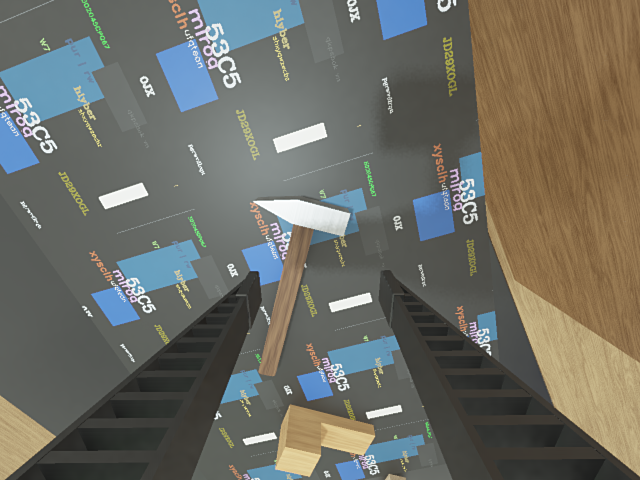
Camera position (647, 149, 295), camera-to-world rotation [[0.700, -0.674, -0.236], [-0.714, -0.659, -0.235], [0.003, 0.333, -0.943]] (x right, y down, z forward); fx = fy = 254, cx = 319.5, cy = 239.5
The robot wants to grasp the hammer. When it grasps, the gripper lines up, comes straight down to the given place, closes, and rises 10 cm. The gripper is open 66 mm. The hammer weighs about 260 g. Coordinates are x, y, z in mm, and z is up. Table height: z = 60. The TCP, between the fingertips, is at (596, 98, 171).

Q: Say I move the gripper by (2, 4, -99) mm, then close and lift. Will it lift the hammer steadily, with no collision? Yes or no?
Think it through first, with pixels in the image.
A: Open fingertips: (282, 228) and (353, 227)
Their height above the table: 11 mm
Way in: clear.
The fingers overlap it by 10 mm from their tips.
Width at the pads: 51 mm
Once gripped, the pads press on it about 15° from head-on.
Weight: about 260 g
Center of mass: (306, 226), 10 mm horizontally from the middle of where it's gripped
The pads can hold that.
Answer: Yes
